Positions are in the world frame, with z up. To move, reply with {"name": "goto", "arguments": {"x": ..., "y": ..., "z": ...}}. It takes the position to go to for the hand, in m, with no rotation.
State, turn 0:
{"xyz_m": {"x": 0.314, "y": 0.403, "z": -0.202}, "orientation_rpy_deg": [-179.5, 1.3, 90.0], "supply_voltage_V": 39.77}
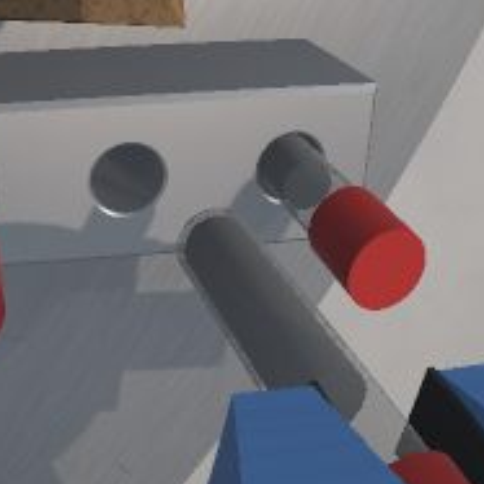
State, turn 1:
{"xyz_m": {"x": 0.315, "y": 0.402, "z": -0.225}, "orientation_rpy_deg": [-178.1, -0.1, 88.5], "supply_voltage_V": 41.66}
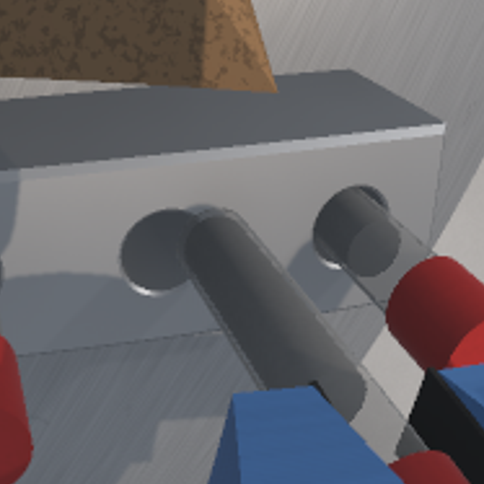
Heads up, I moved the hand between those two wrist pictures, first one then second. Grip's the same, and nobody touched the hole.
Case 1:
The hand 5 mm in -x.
{"name": "goto", "arguments": {"x": 0.310, "y": 0.402, "z": -0.225}}
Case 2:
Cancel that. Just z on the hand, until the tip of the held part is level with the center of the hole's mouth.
{"name": "goto", "arguments": {"x": 0.315, "y": 0.402, "z": -0.228}}
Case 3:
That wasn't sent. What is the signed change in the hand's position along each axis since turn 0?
{"x": 0.001, "y": -0.001, "z": -0.023}
